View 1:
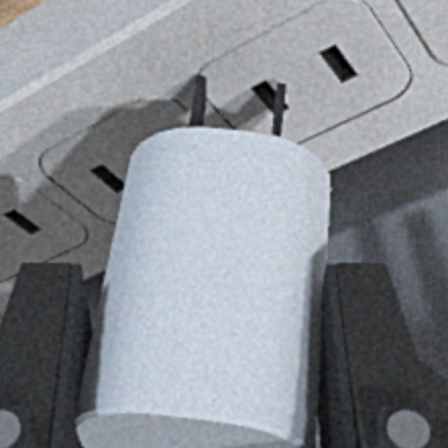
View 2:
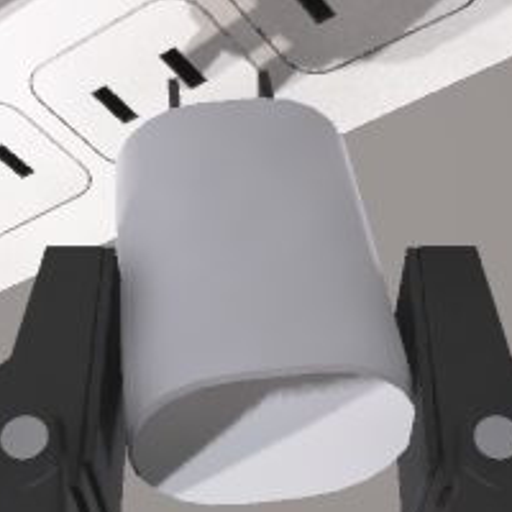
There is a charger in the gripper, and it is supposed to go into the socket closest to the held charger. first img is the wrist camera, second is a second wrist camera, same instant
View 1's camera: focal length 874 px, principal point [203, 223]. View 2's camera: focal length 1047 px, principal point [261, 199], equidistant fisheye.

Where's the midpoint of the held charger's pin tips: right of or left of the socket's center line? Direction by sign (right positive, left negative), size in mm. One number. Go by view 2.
10.0
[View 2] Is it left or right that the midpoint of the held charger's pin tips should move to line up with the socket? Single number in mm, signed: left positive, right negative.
10.0
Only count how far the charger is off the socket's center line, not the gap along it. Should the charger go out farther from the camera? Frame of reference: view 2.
Yes
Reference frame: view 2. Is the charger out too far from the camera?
No
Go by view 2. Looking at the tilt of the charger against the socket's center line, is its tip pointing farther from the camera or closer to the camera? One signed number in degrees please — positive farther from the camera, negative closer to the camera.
6.7
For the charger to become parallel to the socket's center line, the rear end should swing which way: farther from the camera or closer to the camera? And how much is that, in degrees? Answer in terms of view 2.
6.7 degrees farther
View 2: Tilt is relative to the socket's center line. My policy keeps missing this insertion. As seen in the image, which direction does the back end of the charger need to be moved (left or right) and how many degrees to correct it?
Left, 7.3 degrees
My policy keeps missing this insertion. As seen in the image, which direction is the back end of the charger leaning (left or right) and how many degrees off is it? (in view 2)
Right, 7.3 degrees
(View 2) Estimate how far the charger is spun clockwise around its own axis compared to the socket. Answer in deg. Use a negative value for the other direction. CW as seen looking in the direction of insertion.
34.6
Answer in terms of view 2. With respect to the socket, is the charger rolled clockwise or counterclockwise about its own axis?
clockwise
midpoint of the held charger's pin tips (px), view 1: [241, 91]
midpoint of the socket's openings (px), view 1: [303, 81]
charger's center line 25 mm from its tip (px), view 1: [223, 218]
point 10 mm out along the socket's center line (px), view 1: [309, 125]
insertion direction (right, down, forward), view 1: [-0.01, -0.78, 0.63]
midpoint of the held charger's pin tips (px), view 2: [218, 90]
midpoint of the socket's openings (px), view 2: [148, 87]
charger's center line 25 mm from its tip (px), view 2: [237, 209]
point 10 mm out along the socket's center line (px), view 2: [141, 136]
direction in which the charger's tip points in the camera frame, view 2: [-0.13, -0.68, 0.73]
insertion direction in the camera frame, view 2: [0.01, -0.75, 0.66]
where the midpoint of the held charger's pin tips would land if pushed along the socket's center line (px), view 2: [218, 83]
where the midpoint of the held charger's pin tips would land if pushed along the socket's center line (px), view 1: [241, 85]
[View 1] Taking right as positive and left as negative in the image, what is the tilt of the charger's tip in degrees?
8.8°
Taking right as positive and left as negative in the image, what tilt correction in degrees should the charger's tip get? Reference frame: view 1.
-8.8°
